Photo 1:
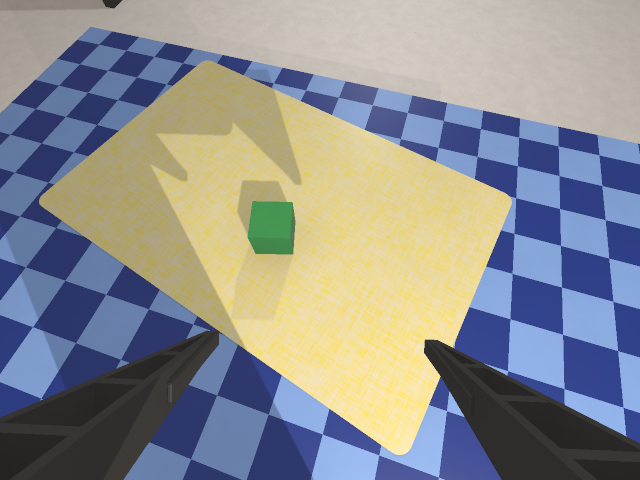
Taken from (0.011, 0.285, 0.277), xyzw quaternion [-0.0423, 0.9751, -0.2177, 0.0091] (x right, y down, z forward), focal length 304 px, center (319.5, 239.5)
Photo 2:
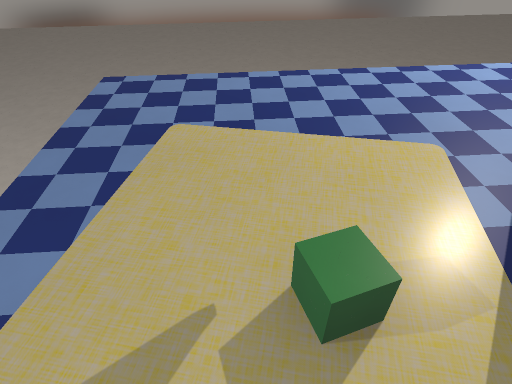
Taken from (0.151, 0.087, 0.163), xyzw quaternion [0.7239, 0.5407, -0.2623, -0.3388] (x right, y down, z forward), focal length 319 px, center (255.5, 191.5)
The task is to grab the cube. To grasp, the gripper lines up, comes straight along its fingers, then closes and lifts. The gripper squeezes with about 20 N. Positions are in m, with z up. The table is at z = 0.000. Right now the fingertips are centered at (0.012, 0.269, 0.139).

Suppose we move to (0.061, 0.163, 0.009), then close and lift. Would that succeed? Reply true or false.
true
